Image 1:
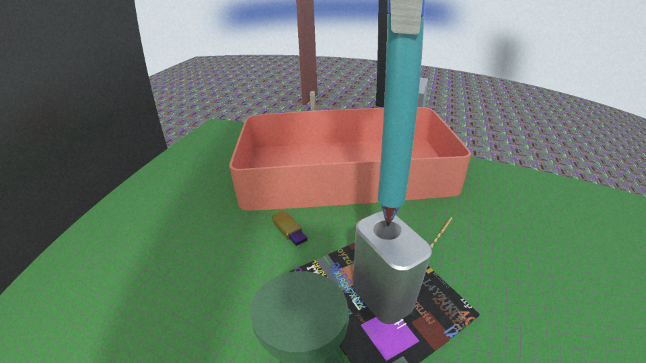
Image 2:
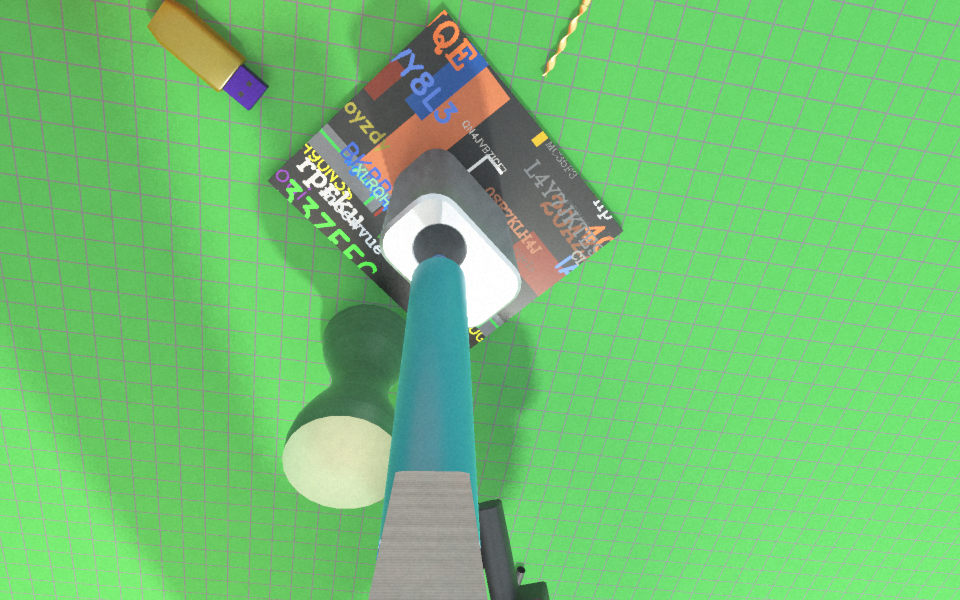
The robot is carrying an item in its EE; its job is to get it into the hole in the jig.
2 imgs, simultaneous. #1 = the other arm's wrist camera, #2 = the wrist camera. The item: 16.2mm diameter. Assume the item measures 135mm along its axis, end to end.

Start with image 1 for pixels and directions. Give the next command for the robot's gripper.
It's lined up and straight, so guide it straight in.
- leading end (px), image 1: (387, 225)
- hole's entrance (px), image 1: (387, 229)
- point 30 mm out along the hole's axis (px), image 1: (392, 190)
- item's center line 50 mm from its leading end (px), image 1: (396, 155)
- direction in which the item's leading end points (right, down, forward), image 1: [0.03, 0.82, 0.58]
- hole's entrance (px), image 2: (439, 249)
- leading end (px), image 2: (439, 254)
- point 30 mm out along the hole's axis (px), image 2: (438, 288)
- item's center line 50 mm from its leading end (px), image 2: (436, 329)
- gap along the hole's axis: 4 mm
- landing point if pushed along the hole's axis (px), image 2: (439, 250)
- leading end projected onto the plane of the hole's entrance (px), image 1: (387, 229)
